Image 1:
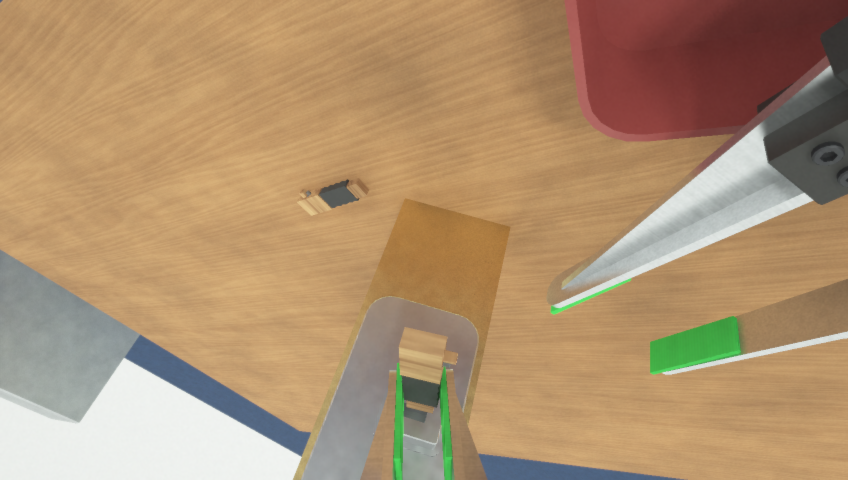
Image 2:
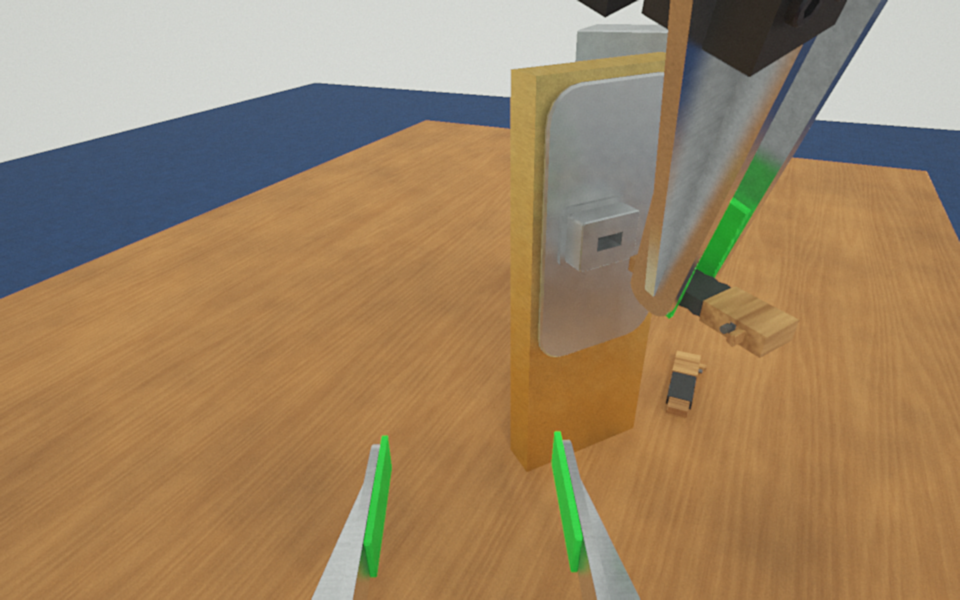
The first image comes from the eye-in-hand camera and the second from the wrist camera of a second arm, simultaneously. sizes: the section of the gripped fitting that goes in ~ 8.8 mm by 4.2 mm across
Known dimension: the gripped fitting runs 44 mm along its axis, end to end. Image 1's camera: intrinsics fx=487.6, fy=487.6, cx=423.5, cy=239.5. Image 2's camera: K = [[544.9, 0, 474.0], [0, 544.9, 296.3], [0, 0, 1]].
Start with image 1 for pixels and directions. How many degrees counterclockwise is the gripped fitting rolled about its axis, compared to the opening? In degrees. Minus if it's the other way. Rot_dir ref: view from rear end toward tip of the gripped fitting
1.5
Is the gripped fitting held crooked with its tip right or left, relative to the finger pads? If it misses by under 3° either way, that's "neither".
neither
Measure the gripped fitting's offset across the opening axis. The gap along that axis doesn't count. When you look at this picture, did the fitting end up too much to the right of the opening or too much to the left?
right
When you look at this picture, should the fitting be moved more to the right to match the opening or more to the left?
left
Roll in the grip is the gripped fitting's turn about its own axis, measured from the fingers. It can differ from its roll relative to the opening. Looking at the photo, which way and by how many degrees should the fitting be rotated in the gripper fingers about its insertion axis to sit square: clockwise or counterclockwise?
counterclockwise, 15.0°
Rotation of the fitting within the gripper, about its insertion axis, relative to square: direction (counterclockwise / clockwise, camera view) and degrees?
clockwise, 15.0°
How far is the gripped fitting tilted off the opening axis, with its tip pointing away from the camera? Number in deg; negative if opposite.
-2.5
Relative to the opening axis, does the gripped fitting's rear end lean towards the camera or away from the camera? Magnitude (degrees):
2.5° away
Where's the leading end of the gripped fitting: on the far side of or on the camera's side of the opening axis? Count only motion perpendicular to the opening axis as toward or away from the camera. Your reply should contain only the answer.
camera's side
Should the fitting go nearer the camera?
No
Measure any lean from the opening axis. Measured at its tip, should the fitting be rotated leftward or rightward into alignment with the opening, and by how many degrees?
Leftward, 5.1°
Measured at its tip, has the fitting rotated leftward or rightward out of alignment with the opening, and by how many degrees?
Rightward, 5.1°
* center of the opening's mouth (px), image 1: (413, 412)
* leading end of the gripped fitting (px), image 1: (421, 404)
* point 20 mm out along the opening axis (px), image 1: (418, 394)
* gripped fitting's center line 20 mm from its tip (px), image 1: (421, 379)
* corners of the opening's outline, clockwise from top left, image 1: (403, 402), (428, 410), (424, 423), (399, 415)
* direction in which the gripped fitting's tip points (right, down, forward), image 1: [-0.02, 0.63, 0.77]
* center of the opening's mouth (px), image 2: (609, 241)
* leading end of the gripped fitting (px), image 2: (639, 258)
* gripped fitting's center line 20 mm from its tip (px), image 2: (696, 291)
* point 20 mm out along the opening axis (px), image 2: (654, 268)
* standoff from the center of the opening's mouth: 15.7 mm
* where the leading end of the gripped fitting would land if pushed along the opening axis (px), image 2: (606, 238)
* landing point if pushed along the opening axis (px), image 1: (417, 418)
